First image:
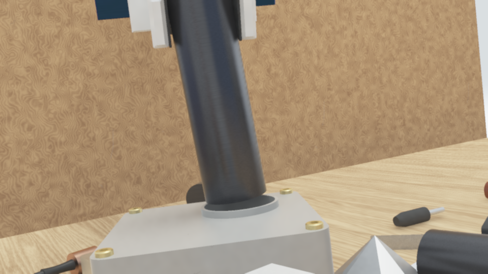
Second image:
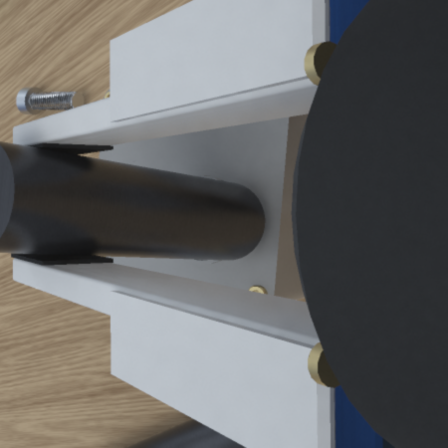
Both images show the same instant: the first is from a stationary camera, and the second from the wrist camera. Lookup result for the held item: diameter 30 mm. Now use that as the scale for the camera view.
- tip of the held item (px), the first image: [236, 195]
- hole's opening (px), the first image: [239, 202]
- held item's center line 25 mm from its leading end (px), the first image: [226, 145]
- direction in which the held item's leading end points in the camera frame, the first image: [0.18, 0.98, 0.12]
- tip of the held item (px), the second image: [226, 221]
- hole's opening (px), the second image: [198, 219]
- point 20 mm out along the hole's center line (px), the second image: [169, 220]
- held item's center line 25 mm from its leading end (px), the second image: [187, 217]
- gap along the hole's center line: 0.001 m
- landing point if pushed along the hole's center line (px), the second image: [228, 221]
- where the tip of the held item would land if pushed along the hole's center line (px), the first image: [236, 198]

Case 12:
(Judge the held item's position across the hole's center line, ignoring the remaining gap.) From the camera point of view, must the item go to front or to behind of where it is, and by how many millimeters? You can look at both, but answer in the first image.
To front, 12 mm

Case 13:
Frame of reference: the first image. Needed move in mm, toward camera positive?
12 mm

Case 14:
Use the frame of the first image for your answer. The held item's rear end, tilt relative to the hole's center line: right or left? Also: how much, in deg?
4° left

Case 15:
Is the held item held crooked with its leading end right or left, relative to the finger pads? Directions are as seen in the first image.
right

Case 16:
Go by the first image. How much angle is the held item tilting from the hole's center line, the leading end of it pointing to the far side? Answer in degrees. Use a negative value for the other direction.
+3

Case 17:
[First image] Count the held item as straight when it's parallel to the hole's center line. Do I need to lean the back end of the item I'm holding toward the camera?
No.
